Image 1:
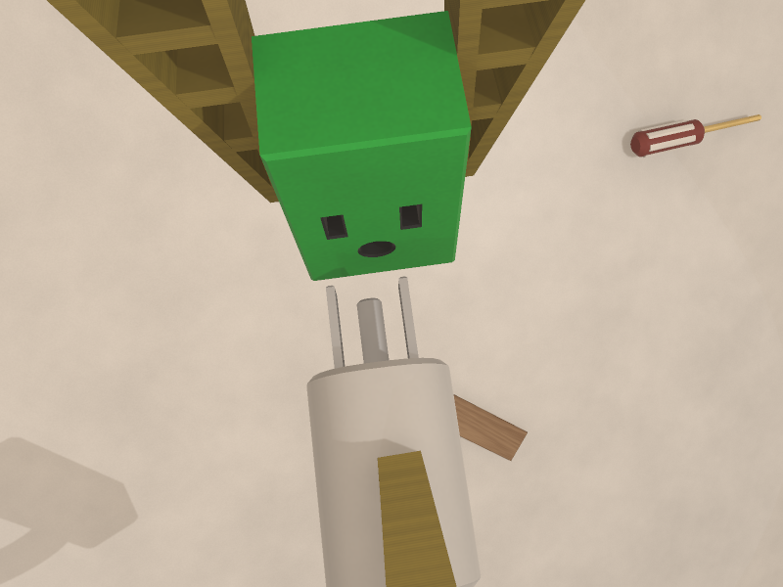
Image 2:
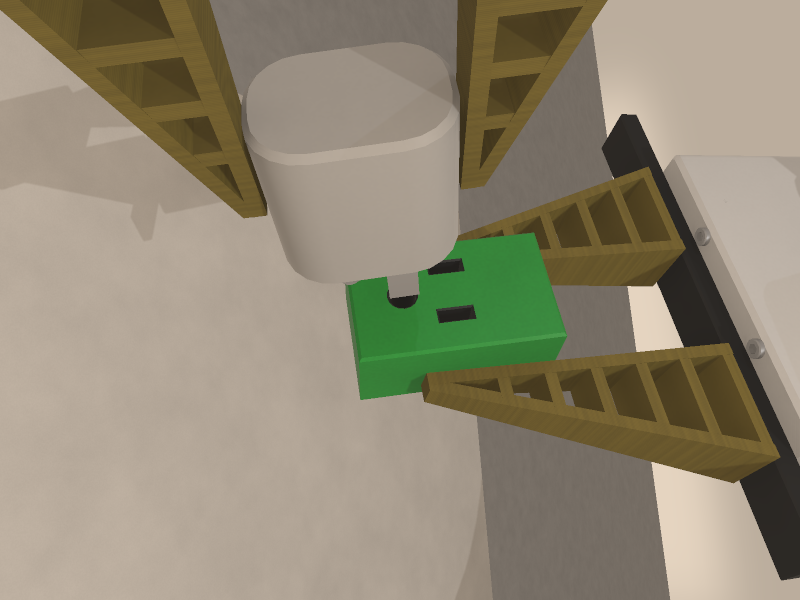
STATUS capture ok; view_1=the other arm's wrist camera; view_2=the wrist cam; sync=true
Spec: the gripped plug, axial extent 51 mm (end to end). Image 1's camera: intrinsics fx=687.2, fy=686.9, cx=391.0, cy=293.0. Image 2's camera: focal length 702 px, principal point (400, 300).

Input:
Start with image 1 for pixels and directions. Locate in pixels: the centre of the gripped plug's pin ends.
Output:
(367, 292)
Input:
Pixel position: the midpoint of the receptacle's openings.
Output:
(374, 235)
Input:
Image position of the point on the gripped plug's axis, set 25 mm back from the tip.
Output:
(384, 429)
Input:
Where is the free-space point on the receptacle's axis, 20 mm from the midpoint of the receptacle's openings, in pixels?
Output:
(389, 346)
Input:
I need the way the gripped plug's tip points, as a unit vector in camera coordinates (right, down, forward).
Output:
[-0.13, -0.96, 0.25]
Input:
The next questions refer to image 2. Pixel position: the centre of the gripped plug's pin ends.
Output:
(377, 273)
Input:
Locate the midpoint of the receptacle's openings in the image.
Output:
(428, 292)
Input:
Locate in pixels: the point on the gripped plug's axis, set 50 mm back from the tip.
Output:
(349, 98)
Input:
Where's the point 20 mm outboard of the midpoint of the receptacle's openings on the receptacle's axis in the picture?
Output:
(435, 239)
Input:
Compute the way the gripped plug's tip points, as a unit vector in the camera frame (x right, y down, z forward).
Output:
[0.06, 0.51, 0.86]
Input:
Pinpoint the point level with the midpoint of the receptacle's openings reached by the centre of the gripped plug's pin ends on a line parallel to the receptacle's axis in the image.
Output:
(376, 288)
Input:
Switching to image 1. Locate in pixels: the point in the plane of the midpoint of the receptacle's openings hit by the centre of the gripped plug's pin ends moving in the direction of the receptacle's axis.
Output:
(364, 262)
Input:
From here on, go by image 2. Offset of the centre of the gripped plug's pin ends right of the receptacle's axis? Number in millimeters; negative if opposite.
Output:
-12
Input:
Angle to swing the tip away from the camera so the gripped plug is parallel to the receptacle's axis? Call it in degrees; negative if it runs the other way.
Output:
-1
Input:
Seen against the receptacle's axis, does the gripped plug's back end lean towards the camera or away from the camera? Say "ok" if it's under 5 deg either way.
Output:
ok
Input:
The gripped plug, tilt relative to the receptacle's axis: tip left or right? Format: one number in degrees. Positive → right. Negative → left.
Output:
5
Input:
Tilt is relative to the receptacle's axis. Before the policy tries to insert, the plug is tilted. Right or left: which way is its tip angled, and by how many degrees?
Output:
Right, 5 degrees
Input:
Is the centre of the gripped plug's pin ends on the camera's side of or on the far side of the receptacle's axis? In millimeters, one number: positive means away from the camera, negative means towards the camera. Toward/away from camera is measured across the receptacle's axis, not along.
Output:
0
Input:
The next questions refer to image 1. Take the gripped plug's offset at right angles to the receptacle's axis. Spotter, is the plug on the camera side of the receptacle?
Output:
No
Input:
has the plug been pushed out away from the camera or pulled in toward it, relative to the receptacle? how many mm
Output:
pushed out away from the camera, 11 mm
